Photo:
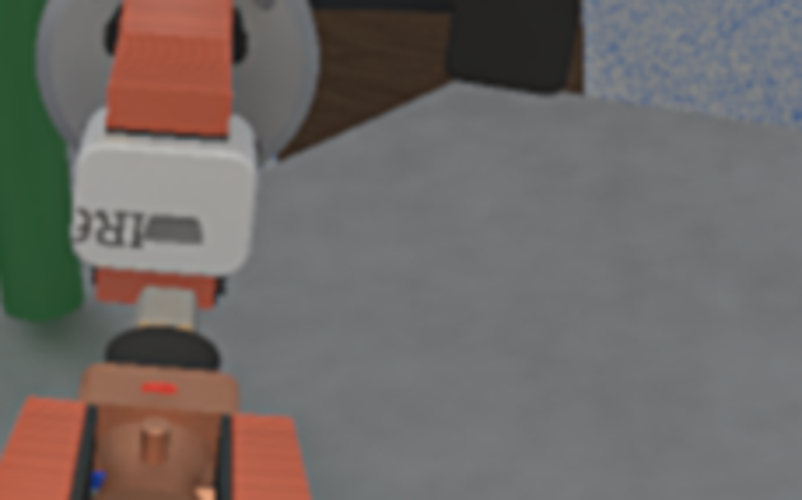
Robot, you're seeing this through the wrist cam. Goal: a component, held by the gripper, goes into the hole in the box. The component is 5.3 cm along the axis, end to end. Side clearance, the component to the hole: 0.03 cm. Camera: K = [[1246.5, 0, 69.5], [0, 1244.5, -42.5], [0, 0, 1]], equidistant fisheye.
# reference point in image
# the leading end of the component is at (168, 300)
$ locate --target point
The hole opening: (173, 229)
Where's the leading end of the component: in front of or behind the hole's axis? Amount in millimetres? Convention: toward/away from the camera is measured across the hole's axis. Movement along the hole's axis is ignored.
behind, 3.8 mm
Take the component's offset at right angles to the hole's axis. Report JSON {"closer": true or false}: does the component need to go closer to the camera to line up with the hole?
{"closer": true}
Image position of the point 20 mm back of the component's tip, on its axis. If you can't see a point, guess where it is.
(161, 369)
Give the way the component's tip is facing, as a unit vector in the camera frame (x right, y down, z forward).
[0.11, -0.21, 0.97]
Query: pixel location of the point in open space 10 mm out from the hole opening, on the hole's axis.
(171, 256)
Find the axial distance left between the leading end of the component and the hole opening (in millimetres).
17.3 mm
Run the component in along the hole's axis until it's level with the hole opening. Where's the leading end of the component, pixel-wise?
(172, 251)
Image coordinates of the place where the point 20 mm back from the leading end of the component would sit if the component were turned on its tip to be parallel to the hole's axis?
(162, 369)
